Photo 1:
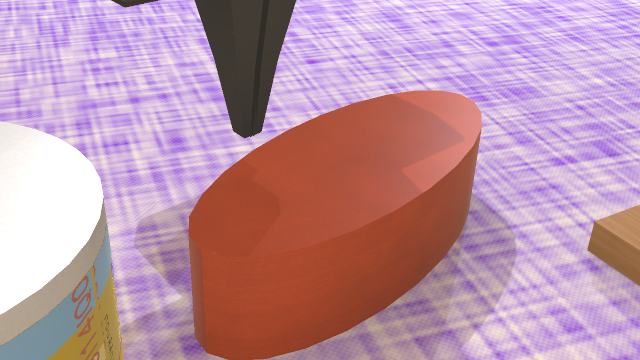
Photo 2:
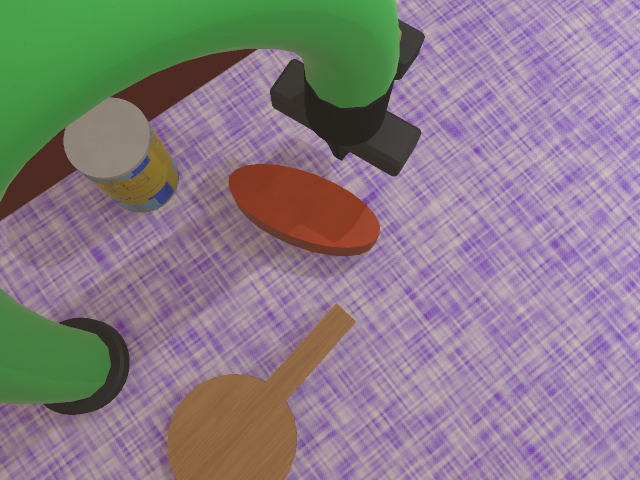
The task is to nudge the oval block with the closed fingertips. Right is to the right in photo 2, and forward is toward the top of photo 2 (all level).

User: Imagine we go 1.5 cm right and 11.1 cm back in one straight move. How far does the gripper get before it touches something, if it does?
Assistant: About 3.4 cm
